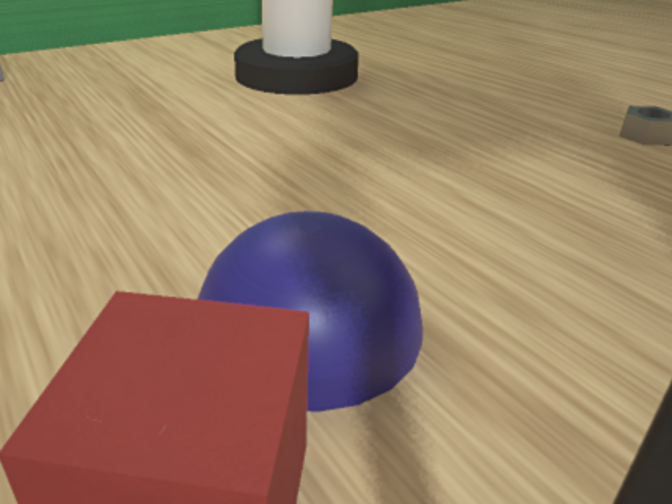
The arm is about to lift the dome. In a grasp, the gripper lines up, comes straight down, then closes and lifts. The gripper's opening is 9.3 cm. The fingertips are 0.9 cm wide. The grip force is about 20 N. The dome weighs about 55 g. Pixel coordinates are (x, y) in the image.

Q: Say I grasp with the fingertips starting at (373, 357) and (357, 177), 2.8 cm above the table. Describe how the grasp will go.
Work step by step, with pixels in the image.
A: Way in: clear.
The fingers overlap it by 0.5 cm from their tips.
They meet a corner or a slope.
That's too steep for friction to hold.
Answer: It slips out of the fingers as they lift.
